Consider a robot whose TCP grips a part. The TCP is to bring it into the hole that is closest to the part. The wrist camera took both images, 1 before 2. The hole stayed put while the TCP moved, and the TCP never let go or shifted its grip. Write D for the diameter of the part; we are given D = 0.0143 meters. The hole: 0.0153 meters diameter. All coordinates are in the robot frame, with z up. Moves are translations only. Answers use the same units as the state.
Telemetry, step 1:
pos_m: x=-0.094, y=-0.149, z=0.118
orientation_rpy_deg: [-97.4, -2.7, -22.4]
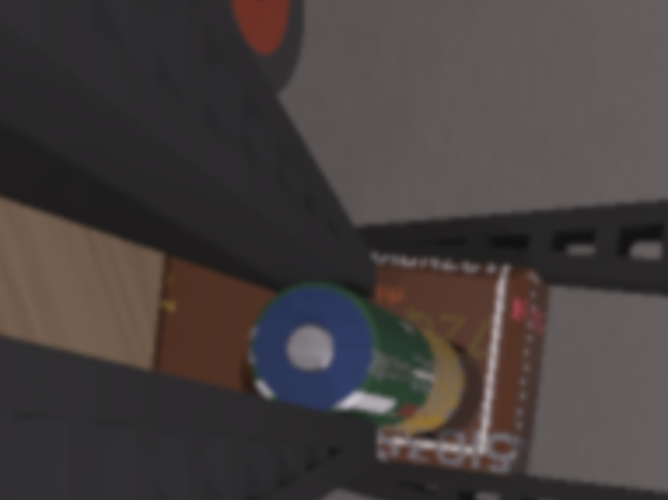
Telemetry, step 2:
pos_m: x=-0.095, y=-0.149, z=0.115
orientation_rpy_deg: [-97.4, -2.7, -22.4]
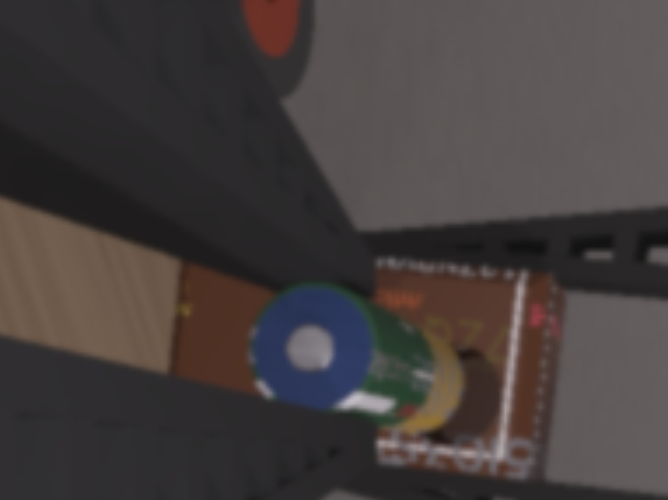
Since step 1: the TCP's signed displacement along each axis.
x=-0.001, y=0.000, z=-0.003
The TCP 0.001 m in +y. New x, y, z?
x=-0.095, y=-0.148, z=0.115
